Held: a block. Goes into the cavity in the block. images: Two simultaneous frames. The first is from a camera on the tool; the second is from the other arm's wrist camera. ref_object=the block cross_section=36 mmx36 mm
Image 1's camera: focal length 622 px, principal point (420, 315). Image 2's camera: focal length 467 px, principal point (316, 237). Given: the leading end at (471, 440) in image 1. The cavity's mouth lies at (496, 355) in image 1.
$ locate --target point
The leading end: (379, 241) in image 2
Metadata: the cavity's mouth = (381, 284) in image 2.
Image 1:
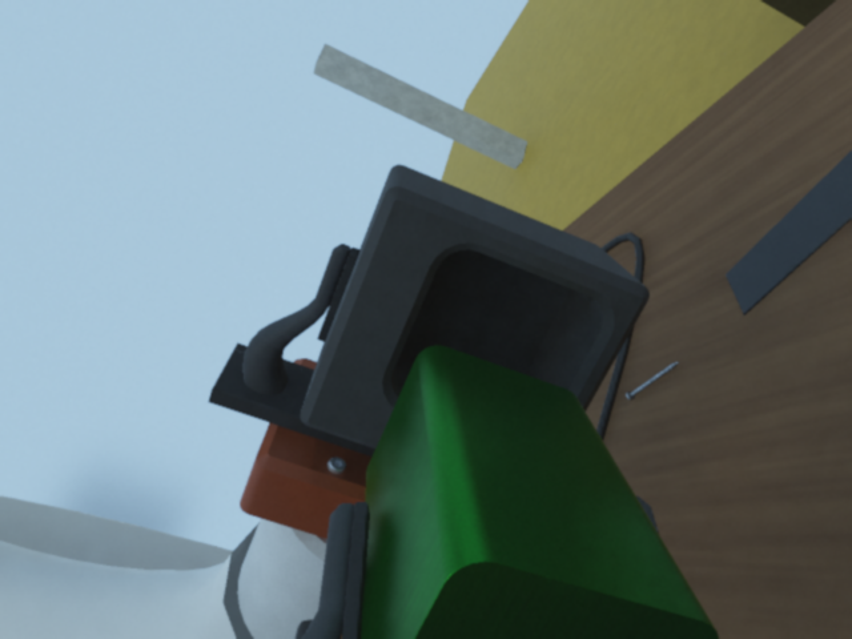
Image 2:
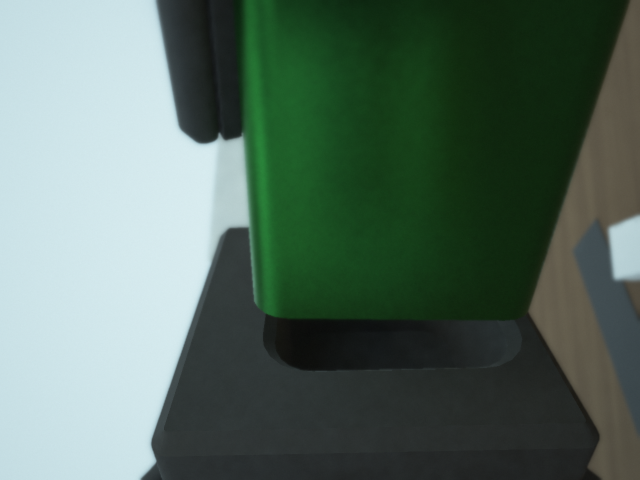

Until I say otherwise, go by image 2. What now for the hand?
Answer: Tilt the block's back end 2.7° left, pivoting on its leading end. Move the block 13.4 mm away from the camera. Then slide it straight in.
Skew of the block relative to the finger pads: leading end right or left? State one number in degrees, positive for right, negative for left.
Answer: -4.9
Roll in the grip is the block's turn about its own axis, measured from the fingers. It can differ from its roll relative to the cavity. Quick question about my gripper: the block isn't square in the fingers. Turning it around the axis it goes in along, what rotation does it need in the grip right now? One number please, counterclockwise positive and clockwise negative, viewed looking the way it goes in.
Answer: 25.2°
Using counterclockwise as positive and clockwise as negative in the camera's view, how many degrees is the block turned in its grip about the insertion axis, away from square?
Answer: -25.2°
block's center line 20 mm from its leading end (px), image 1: (486, 502)
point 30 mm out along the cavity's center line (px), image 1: (518, 421)
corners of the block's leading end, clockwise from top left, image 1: (424, 339), (586, 395), (511, 529), (360, 484)
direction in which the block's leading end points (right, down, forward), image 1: [-0.06, -0.37, 0.93]
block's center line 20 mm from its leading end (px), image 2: (392, 114)
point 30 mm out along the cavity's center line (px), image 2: (388, 140)
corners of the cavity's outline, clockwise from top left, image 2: (285, 234), (457, 229), (521, 357), (270, 363)
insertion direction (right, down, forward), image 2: [0.03, 0.85, 0.52]
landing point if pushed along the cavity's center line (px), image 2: (375, 330)
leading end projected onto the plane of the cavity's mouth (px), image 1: (463, 398)
